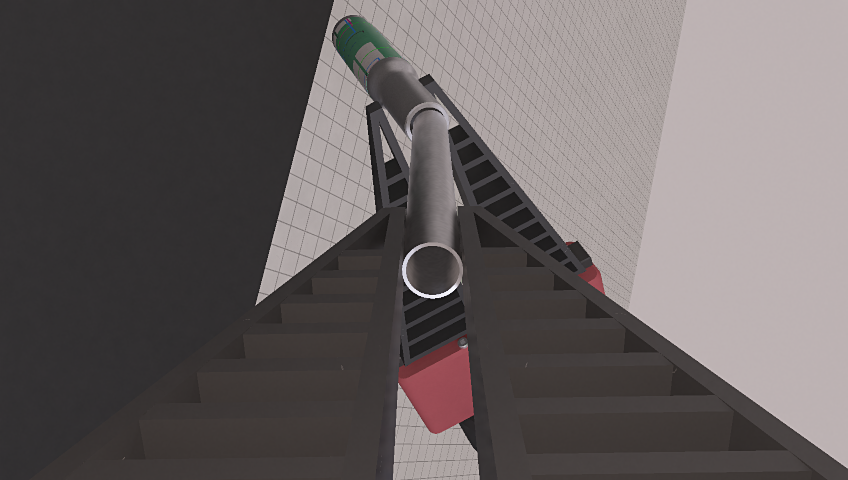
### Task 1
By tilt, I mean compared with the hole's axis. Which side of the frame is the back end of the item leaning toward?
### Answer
Left

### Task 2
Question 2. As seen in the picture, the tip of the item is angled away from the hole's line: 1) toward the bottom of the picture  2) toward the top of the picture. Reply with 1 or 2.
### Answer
1

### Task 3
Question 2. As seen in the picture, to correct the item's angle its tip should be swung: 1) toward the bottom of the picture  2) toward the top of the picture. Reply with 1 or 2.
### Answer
2

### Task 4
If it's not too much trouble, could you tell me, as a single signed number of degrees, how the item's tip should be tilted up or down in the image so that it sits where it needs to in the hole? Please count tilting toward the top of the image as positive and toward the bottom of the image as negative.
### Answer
+8°
